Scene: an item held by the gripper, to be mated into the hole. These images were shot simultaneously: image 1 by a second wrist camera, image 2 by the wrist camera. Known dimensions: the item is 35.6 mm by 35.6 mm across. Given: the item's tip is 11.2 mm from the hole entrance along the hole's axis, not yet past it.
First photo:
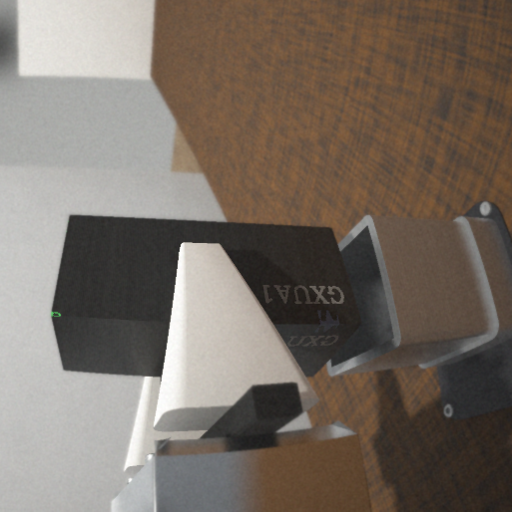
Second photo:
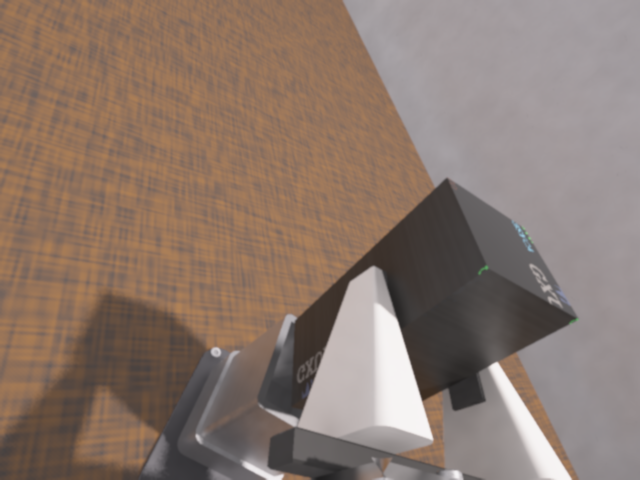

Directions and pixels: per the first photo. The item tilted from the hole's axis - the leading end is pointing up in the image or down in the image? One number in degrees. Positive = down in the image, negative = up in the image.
1
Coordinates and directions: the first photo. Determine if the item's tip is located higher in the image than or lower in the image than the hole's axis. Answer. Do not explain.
lower
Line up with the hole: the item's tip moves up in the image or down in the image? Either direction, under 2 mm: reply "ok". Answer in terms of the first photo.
ok
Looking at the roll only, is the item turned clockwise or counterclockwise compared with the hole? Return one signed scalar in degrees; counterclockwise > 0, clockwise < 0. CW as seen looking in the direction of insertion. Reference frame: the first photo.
13
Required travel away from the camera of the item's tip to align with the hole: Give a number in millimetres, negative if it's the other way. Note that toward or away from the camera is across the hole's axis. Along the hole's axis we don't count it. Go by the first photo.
0.3
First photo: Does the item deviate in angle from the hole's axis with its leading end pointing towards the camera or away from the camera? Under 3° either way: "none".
towards
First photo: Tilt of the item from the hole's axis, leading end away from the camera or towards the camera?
towards
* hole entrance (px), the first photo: (351, 301)
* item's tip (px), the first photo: (324, 304)
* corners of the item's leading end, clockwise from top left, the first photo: (331, 227), (362, 323), (313, 376), (297, 291)
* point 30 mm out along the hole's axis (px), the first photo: (274, 302)
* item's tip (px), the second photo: (331, 372)
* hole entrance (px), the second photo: (315, 379)
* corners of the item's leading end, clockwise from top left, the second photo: (294, 320), (362, 345), (371, 428), (291, 407)
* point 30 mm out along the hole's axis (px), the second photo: (363, 352)
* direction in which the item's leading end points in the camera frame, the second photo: [-0.56, 0.61, 0.56]
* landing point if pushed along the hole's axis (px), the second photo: (314, 381)
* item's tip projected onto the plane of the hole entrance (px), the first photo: (351, 303)
